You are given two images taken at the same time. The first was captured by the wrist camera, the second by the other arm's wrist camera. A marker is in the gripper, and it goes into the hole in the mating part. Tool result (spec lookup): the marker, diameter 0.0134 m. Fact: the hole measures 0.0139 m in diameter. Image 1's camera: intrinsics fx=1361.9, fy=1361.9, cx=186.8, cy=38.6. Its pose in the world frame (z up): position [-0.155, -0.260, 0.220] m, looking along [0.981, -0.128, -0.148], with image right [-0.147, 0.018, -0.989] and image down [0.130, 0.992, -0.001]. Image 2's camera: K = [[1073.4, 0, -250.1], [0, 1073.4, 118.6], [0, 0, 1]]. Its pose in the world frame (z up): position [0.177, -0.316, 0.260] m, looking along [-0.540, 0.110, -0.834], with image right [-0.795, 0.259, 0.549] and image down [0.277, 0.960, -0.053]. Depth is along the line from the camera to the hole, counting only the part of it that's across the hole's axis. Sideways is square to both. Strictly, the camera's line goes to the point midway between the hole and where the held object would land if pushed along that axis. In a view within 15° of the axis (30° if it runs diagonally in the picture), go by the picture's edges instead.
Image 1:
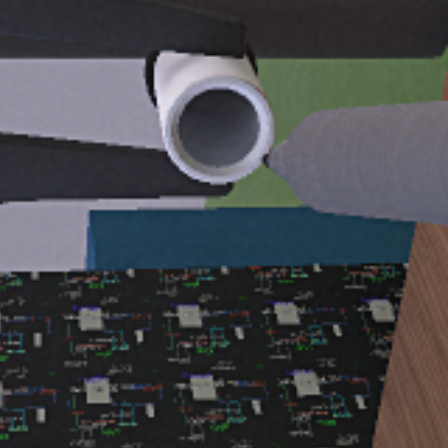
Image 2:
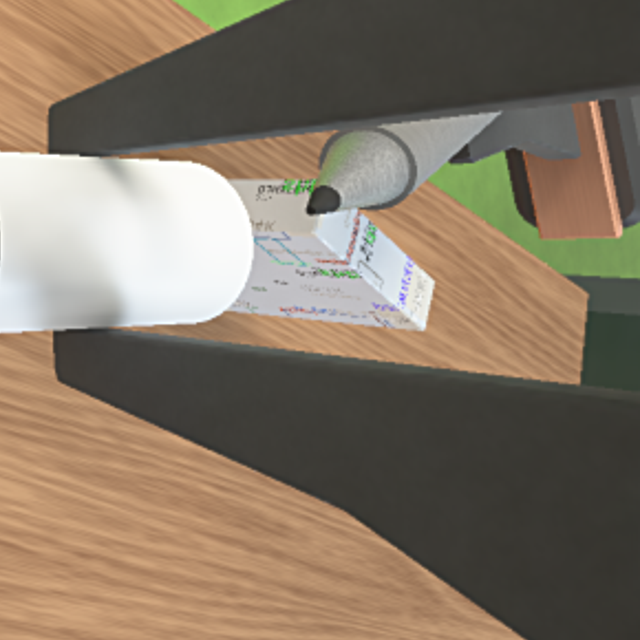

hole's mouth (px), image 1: [219, 129]
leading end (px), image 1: [265, 159]
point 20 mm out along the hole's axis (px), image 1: [231, 165]
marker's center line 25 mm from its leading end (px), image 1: [335, 160]
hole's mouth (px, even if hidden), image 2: [183, 241]
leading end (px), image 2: [310, 211]
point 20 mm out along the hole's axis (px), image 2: [290, 242]
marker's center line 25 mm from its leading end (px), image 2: [369, 165]
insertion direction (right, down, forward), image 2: [-0.88, -0.06, -0.48]
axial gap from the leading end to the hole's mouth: 0.0301 m
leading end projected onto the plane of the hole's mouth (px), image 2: [157, 207]
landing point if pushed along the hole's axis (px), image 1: [243, 106]

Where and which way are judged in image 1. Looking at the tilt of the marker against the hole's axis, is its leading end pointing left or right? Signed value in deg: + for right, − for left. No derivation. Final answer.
-19

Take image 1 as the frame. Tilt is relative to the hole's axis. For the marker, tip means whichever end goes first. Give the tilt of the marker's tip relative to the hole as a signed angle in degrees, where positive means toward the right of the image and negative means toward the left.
-19°

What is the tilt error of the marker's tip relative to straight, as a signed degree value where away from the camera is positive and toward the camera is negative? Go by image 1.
+11°

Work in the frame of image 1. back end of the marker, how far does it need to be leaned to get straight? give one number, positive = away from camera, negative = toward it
+11°

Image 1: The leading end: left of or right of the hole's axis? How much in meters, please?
right, 0.0051 m

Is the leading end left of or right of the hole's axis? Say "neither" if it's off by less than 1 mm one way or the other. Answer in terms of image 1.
right

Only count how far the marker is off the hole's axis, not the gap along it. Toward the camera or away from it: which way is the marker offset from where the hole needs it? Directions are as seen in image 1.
Toward

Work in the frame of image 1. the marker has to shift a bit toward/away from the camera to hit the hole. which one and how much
away, 2.3 mm

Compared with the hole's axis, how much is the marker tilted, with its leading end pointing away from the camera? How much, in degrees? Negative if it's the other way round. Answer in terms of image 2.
-14
